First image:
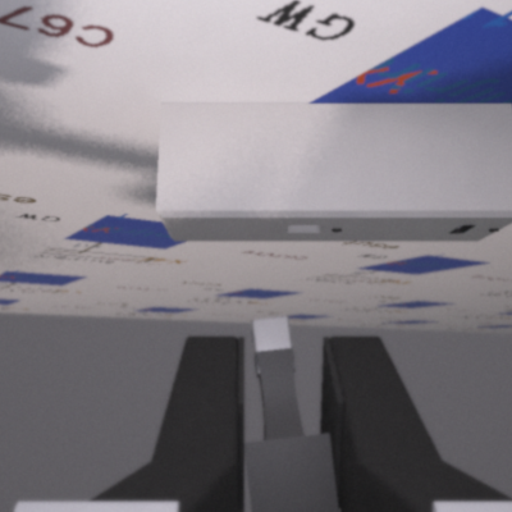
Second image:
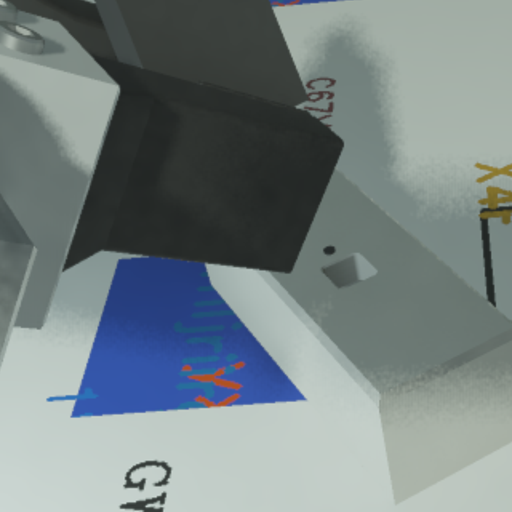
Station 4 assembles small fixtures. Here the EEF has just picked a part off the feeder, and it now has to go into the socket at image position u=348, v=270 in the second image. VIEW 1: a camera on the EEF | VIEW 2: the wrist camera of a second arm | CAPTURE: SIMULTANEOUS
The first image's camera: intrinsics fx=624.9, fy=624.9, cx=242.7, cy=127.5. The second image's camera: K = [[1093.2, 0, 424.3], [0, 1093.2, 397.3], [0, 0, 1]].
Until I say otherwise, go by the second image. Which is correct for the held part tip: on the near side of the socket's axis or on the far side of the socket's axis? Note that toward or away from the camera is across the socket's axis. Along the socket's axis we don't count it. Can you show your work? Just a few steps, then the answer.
The second image: tip at (272, 230), socket at (348, 270)
The first image: tip at (269, 321), socket at (304, 229)
Let g be the gap along the axis, d the offset away from the second image's camera, and s the offset to the right in the second image
s ≈ -10.0 mm
In the second image it looks 7.2 mm out along the axis: 0.8 g + 0.6 d + 0.02 s = 7.2
In the first image it looks -6.6 mm across the axis (right is positive): 0.89 d - 0.46 s = -6.6
Solving: g = 18.7 mm, d = -12.6 mm
Final answer: near side
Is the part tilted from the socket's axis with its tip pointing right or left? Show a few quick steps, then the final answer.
Tip at (272, 230)
30 mm back along its center line: (192, 31)
If it were straight, that would be at (226, 28)
The difference has a component of 34.3 px left
At about 8.29 px/mm, that's 34.3 / 8.29 = 4.1 mm
Its rear end leans asin(4.1 / 30) = 8° that way, so its tip points right
Final answer: right
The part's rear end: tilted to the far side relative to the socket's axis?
yes
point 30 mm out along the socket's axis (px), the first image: (310, 389)
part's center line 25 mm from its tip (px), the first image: (289, 488)
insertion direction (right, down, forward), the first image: [0.00, -0.93, 0.36]
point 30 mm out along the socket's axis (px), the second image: (319, 103)
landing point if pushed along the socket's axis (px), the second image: (295, 331)
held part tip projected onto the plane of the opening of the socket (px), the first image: (267, 213)
